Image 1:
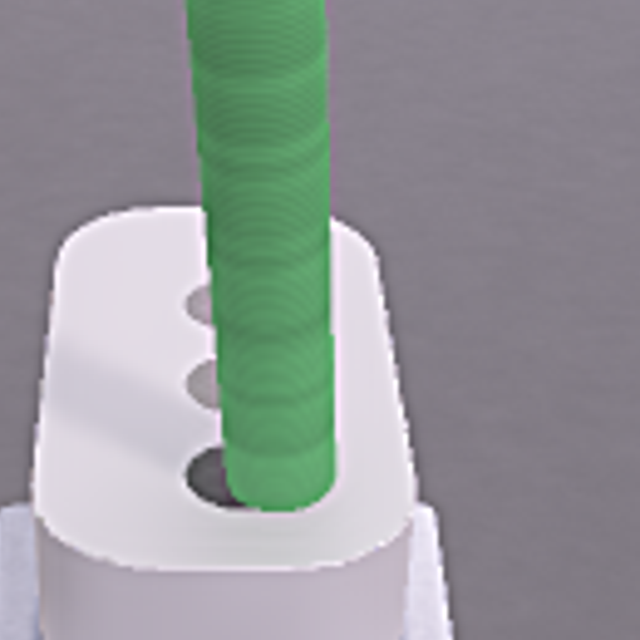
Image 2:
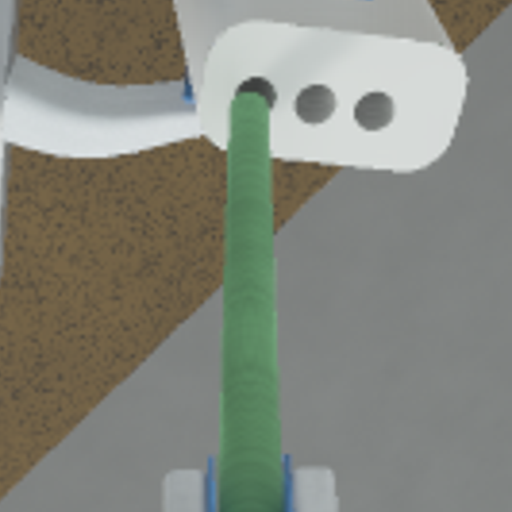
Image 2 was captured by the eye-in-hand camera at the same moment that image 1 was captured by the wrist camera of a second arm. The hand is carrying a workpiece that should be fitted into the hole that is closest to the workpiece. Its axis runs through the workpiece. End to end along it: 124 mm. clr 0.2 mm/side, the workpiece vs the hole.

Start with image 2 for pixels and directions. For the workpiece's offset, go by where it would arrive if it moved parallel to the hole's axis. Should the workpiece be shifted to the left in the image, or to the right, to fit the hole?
It should be shifted to the right.

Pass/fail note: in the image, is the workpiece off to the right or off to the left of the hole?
Off to the left

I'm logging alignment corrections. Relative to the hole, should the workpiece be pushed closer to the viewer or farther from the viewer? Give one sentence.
It should be pushed closer to the viewer.

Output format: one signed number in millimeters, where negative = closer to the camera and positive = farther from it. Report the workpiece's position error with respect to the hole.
1.7

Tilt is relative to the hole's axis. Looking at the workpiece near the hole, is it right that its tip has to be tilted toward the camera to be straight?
Yes

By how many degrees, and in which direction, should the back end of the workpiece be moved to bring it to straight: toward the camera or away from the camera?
8°, away from the camera

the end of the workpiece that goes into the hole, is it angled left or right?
right
